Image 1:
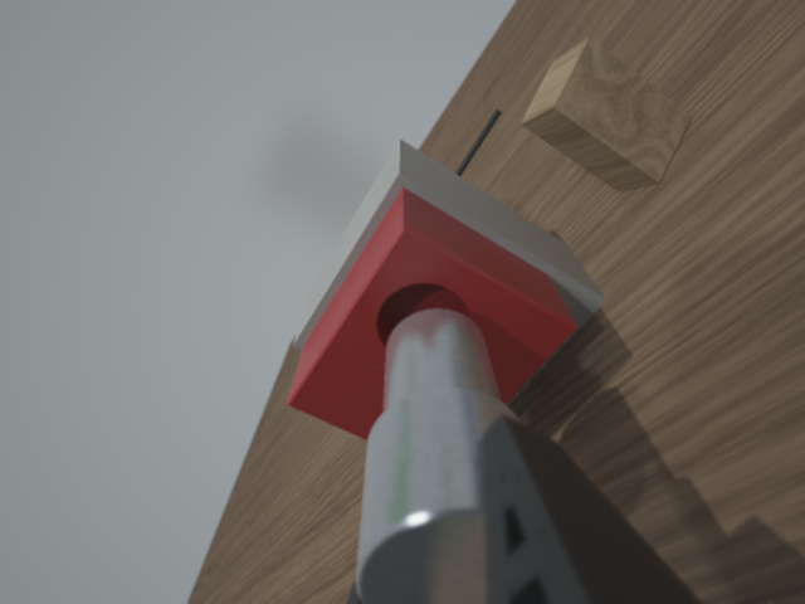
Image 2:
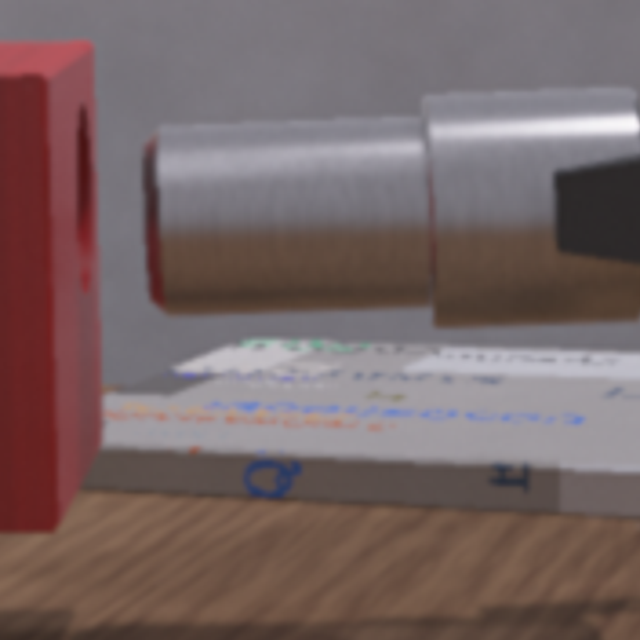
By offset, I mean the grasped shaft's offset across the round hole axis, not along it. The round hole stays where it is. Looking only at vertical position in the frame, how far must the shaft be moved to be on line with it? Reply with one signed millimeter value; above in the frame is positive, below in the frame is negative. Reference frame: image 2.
+3.0 mm

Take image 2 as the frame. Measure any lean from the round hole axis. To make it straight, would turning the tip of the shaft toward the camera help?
No

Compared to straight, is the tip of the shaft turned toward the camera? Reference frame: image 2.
Yes
